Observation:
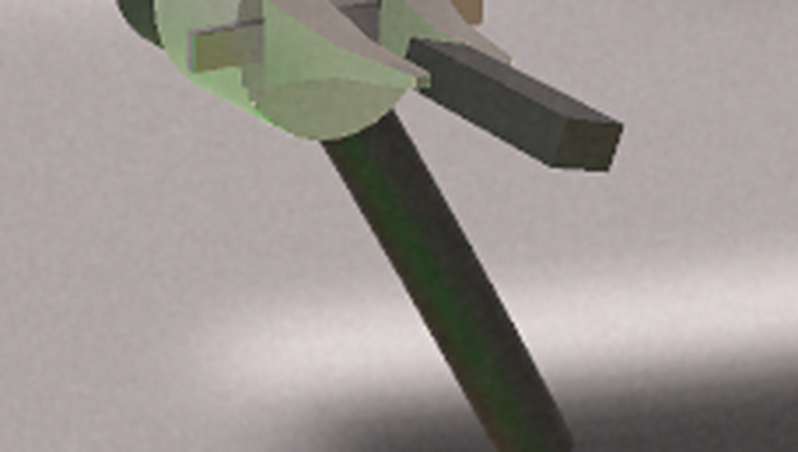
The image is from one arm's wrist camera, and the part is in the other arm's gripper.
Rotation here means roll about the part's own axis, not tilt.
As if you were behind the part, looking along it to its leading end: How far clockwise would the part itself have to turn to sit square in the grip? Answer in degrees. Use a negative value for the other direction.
+15
